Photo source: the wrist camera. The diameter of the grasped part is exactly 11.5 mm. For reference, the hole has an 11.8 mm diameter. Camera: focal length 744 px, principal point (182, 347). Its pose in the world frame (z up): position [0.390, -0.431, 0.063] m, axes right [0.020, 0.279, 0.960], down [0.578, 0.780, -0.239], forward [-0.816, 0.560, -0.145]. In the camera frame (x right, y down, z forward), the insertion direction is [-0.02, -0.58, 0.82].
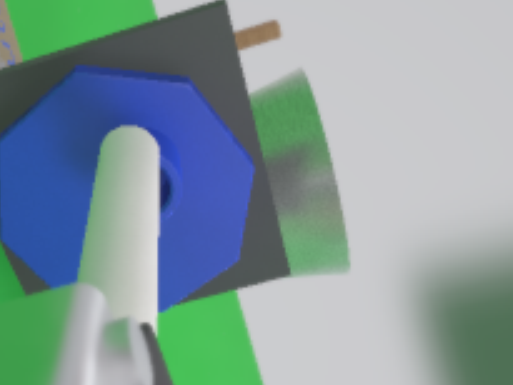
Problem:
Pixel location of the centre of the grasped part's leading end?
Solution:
(129, 154)

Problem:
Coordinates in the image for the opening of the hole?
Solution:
(141, 190)

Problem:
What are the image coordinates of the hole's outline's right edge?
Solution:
(170, 192)

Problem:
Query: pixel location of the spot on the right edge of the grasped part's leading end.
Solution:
(159, 157)

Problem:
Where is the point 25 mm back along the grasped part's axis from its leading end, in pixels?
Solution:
(124, 213)

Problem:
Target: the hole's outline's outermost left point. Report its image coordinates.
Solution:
(112, 187)

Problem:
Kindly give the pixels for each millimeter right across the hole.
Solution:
4.9

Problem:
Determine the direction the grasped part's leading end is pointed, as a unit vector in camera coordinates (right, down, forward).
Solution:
[-0.02, -0.60, 0.80]

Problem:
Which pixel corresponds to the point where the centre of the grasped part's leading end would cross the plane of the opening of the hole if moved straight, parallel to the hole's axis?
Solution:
(130, 149)

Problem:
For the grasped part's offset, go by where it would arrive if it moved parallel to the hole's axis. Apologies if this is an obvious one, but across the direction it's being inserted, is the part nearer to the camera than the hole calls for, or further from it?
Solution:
nearer

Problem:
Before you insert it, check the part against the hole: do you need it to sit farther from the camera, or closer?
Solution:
Farther

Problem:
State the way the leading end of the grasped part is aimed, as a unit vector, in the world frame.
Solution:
[-1.00, -0.03, 0.01]

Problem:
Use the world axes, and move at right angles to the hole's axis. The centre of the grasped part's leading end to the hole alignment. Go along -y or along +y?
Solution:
+y

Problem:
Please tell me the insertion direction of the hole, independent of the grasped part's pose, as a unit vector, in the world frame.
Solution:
[-1.00, 0.00, 0.00]

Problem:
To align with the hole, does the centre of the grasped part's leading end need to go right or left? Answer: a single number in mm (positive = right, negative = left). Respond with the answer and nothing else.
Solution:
+2.8

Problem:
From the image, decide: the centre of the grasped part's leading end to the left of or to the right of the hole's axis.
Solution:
Left

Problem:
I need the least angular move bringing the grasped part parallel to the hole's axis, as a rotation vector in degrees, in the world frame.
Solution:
[0, -1, -2]

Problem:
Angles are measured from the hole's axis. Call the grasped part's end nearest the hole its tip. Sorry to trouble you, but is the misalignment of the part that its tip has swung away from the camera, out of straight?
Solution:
No

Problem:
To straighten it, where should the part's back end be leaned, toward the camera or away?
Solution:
It should be leaned toward the camera.
